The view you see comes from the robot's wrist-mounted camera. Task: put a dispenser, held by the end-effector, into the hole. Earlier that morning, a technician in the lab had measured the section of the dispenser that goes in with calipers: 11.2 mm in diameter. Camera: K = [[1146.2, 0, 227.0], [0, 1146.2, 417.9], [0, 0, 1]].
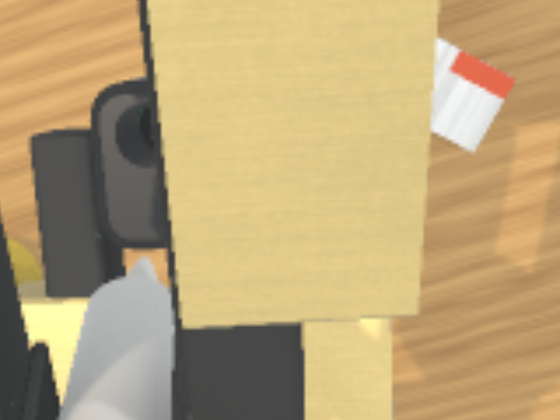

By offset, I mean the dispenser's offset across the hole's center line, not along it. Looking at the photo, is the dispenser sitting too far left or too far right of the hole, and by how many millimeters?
Too far right, 4.9 mm
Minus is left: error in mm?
4.9 mm
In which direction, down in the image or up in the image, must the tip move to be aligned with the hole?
up
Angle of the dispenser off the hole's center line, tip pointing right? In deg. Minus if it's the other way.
-8
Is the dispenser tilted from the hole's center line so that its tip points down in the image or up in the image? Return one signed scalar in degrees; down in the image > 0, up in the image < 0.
-11
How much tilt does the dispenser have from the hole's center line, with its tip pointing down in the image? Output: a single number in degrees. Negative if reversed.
-11
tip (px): [144, 263]
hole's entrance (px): [145, 135]
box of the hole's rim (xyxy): [114, 102, 177, 167]
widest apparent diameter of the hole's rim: 66 px
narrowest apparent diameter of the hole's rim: 62 px
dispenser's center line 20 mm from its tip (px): [136, 314]
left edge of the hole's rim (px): [114, 134]
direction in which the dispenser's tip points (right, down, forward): [0.00, -0.51, 0.86]
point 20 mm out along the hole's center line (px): [122, 146]
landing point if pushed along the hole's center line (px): [173, 234]
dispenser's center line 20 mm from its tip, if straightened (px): [117, 289]
